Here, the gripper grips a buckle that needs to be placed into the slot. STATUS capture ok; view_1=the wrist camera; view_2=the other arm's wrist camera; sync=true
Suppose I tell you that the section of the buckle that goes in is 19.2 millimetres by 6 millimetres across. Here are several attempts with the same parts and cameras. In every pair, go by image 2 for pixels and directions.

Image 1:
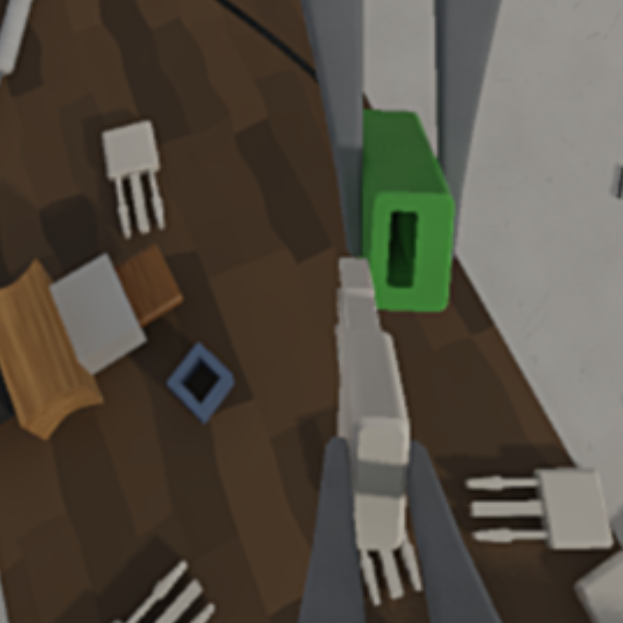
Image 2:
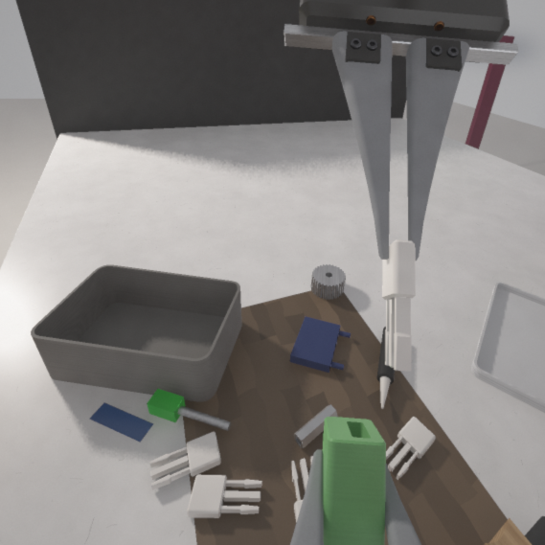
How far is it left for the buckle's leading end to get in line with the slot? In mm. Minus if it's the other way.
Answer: 14.4
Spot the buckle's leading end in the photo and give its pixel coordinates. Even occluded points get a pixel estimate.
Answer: (397, 367)
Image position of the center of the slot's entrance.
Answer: (357, 429)
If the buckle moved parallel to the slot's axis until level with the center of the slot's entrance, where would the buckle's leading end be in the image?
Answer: (397, 434)

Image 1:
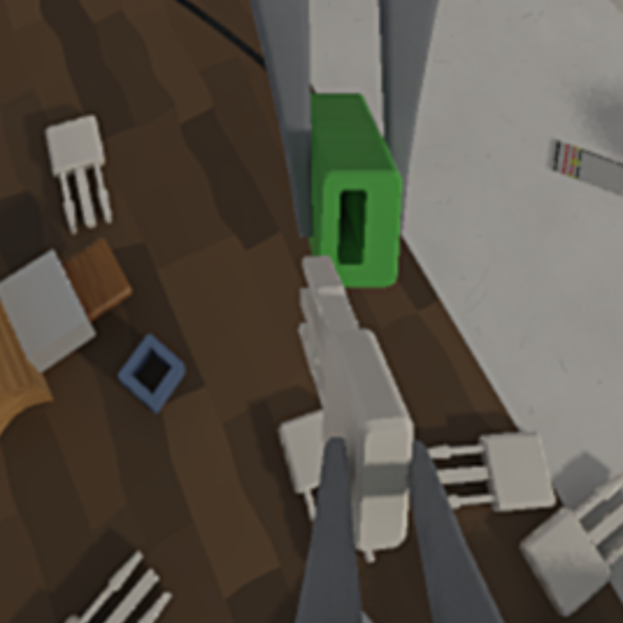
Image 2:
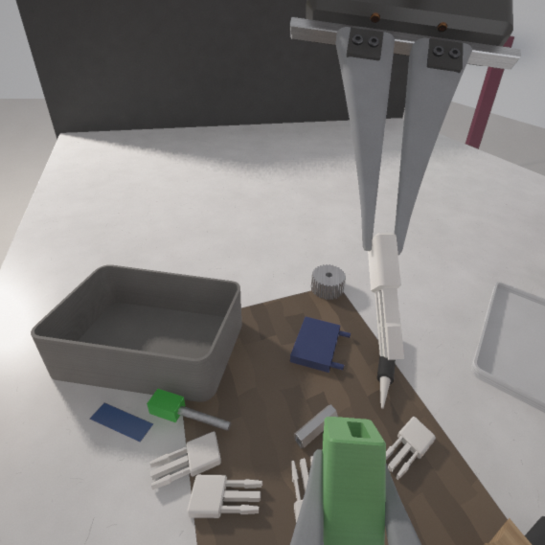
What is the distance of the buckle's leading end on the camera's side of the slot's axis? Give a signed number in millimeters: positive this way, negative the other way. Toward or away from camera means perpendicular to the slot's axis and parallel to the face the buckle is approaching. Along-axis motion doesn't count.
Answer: -2.1
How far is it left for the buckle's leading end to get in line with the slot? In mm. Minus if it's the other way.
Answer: 12.2
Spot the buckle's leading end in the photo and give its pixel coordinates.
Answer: (391, 357)
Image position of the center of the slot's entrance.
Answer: (357, 429)
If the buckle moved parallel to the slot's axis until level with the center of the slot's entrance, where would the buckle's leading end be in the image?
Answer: (390, 432)

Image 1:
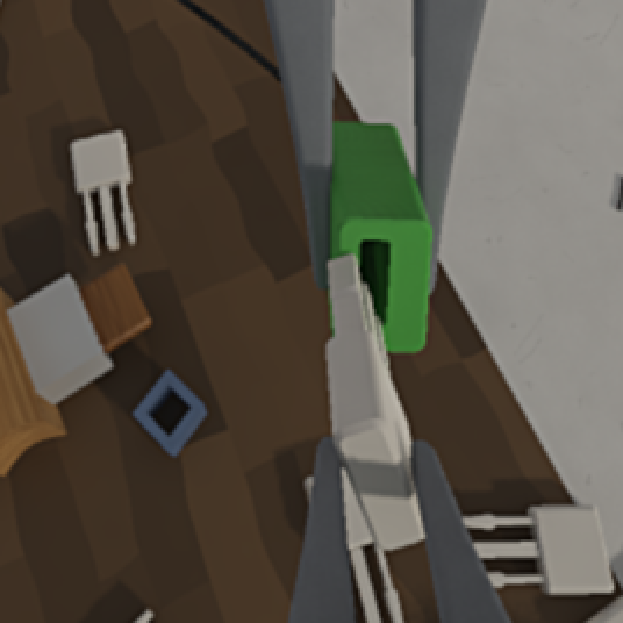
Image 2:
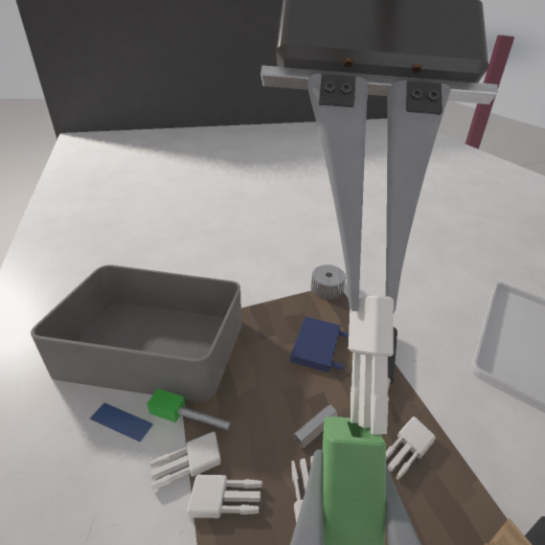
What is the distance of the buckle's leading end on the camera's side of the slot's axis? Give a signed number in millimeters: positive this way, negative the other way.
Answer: -2.7
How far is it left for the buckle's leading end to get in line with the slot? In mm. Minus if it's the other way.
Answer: 3.7
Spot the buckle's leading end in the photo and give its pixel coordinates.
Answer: (367, 427)
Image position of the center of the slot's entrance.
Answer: (357, 429)
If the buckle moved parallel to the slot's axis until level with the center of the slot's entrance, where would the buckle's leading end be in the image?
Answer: (367, 428)

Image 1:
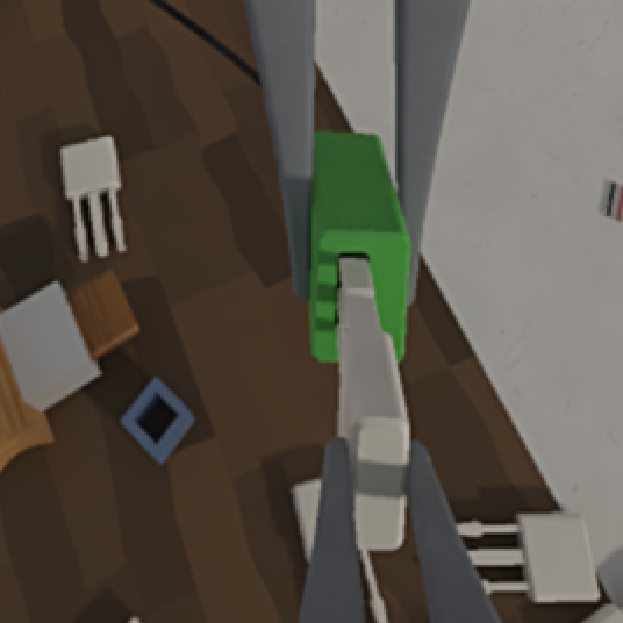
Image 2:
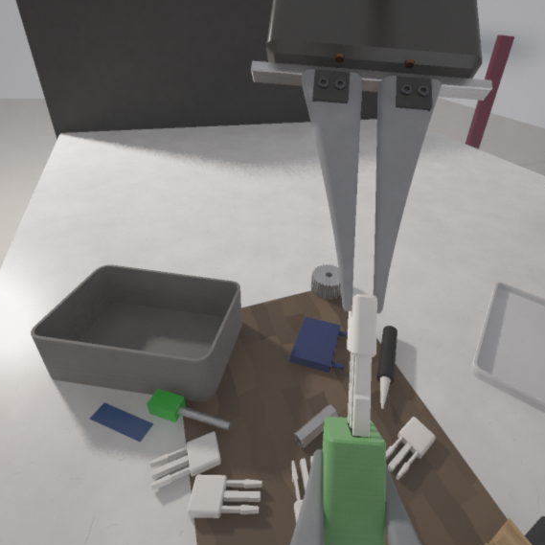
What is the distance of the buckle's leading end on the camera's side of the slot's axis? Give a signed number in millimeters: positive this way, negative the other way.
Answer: 0.0
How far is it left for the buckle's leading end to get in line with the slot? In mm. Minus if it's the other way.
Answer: 0.0
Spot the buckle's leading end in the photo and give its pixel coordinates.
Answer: (357, 428)
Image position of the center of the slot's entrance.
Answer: (357, 429)
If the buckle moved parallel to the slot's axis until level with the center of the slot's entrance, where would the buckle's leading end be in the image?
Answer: (357, 429)

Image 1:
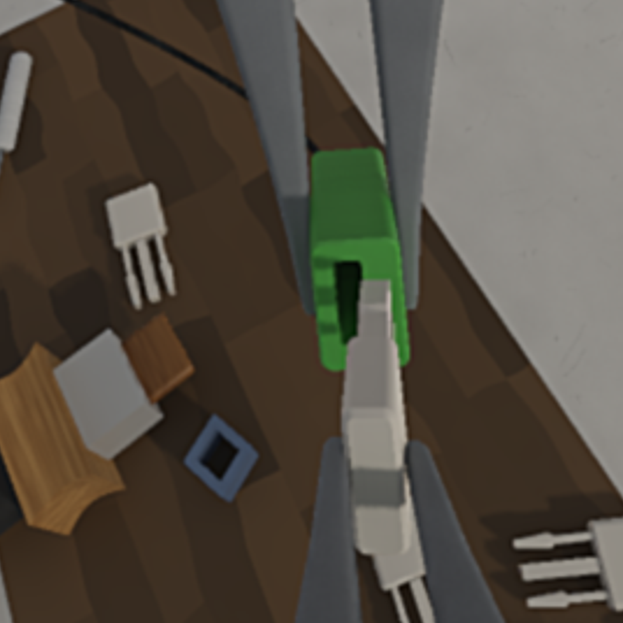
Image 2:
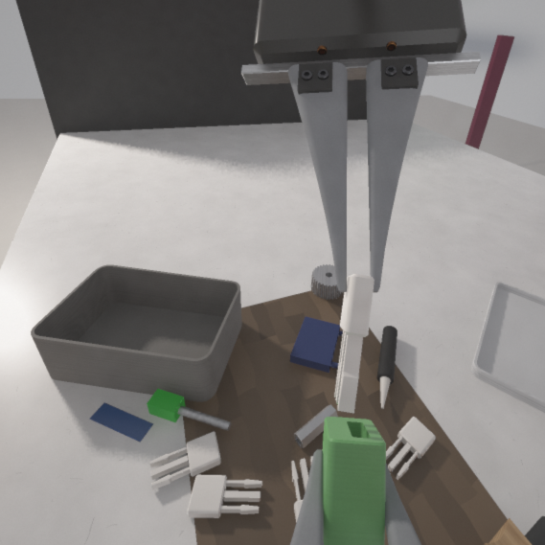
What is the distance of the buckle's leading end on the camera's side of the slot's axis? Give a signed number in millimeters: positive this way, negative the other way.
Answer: 1.5
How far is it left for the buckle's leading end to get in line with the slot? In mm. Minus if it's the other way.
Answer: -5.7
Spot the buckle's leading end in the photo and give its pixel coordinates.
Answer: (343, 404)
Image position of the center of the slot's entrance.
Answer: (357, 429)
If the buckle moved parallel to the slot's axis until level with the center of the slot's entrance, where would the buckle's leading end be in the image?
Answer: (342, 428)
